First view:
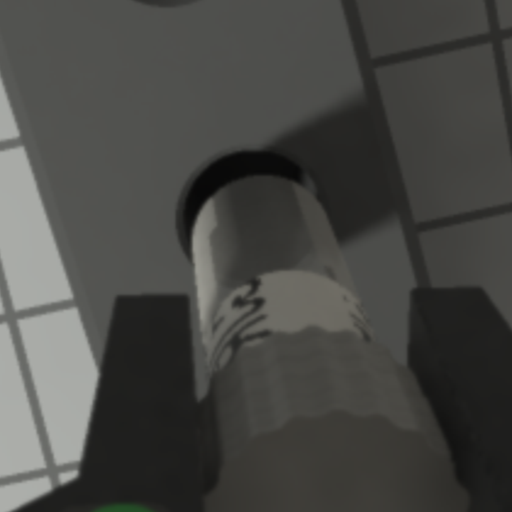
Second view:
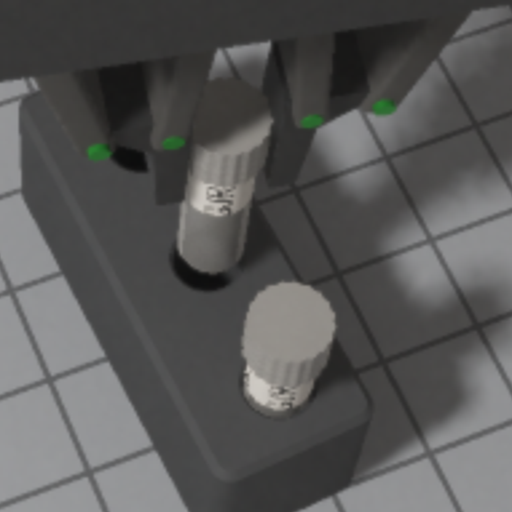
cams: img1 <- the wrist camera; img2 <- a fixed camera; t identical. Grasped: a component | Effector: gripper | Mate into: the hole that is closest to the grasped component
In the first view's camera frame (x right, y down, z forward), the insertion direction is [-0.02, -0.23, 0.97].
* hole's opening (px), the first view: (252, 218)
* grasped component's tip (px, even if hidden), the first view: (261, 238)
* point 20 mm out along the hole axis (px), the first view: (268, 283)
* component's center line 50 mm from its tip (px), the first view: (318, 466)
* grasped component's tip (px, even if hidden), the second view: (210, 245)
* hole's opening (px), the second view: (207, 258)
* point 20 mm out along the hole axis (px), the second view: (212, 218)
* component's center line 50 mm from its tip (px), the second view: (224, 138)
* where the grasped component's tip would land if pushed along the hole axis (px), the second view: (209, 258)
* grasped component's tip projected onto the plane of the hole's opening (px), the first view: (256, 218)
